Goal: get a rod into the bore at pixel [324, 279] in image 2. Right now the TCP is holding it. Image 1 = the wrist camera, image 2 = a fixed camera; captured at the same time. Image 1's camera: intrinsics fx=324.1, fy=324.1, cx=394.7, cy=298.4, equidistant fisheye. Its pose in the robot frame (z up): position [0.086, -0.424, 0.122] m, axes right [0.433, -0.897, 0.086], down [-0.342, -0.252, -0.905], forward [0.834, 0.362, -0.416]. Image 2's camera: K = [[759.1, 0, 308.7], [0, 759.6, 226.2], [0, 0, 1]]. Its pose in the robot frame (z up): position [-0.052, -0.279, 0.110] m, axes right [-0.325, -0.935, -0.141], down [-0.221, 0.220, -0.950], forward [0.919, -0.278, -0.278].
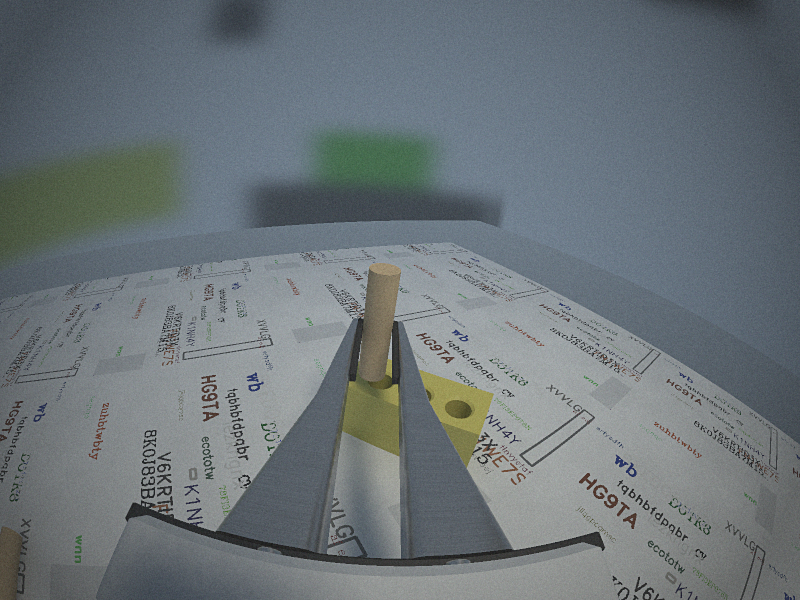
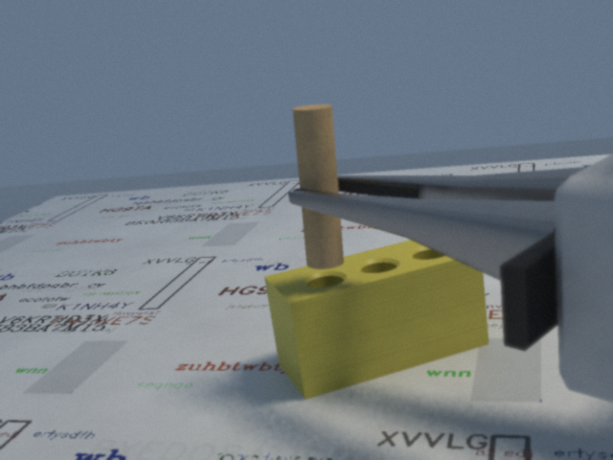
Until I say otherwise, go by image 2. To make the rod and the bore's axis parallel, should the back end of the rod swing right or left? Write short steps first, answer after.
Leading end at (325, 263)
50 mm back along its center line: (314, 131)
If it were straight, that would be at (306, 132)
The difference has a component of 8.0 px right
At about 2.78 px/mm, that's 8.0 / 2.78 = 2.9 mm
Its back end leans asin(2.9 / 50) = 3° that way, so its leading end points left
Answer: left
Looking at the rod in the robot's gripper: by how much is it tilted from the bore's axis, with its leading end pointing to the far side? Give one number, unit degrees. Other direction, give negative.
0
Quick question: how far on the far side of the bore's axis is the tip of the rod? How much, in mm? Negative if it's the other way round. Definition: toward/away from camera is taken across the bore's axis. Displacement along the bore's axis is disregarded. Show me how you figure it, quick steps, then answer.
Image 2: leading end at (325, 263), bore at (324, 279)
Image 1: leading end at (371, 372), bore at (380, 379)
Let g be the gap along the axis, d the offset away from image 2's camera, and s the offset to the right in image 2
s ≈ 1.0 mm
In image 2 it looks 6.0 mm out along the axis: 0.94 g + 0.35 d = 6.0
In image 1 it looks -5.0 mm across the axis (right is positive): 0.68 d + 0.74 s = -5.0
Solving: g = 9.5 mm, d = -8.4 mm
Answer: -8.4
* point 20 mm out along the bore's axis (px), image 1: (383, 350)
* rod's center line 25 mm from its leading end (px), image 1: (376, 333)
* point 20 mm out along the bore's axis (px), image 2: (317, 230)
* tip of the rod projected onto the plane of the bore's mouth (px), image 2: (328, 286)
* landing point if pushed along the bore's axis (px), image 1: (371, 386)
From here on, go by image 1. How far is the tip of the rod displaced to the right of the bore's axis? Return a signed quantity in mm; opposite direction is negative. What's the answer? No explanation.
-5.1
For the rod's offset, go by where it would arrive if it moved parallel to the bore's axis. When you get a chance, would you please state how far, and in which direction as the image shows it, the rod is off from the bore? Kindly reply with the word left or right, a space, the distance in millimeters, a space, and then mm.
left 5.1 mm
